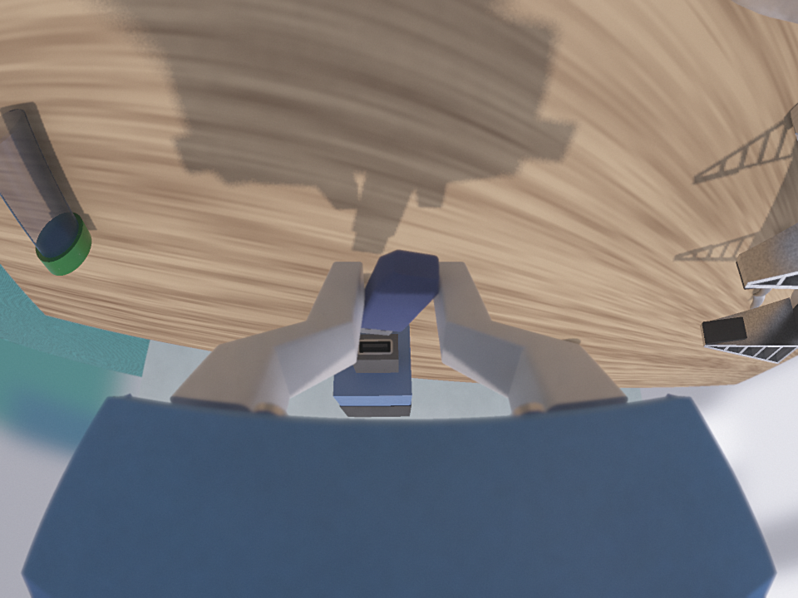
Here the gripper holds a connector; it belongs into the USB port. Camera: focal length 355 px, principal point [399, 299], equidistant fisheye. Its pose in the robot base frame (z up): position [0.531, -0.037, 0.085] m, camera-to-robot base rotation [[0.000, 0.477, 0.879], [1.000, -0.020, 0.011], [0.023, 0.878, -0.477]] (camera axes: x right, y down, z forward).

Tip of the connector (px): [372, 327]
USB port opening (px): [374, 346]
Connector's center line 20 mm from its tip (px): [386, 308]
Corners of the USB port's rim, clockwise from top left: [359, 341], [390, 340], [390, 352], [358, 352]
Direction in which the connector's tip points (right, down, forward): [-0.27, 0.36, 0.89]
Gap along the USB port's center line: 15 mm
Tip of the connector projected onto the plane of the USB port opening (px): [375, 344]
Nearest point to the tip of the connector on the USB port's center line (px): [372, 331]

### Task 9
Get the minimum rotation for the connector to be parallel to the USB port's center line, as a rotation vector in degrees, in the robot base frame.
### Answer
[0, -7, 15]

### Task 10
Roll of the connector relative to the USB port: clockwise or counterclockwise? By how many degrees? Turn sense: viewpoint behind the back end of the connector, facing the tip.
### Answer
1° clockwise

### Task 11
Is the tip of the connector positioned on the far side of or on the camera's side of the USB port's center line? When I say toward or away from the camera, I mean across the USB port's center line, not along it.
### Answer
Far side

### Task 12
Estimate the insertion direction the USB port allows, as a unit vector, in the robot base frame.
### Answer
[1.00, 0.00, 0.00]

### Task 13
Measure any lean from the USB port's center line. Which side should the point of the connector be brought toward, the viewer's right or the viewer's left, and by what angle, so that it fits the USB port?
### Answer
The viewer's right, 14°

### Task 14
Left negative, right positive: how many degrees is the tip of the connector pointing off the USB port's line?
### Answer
-14°

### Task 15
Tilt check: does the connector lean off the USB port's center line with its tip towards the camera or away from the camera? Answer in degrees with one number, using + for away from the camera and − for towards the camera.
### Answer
9

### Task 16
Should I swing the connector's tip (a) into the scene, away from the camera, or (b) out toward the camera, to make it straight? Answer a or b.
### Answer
b

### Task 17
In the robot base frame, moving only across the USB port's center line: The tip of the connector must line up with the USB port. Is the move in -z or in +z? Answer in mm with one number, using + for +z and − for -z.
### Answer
1
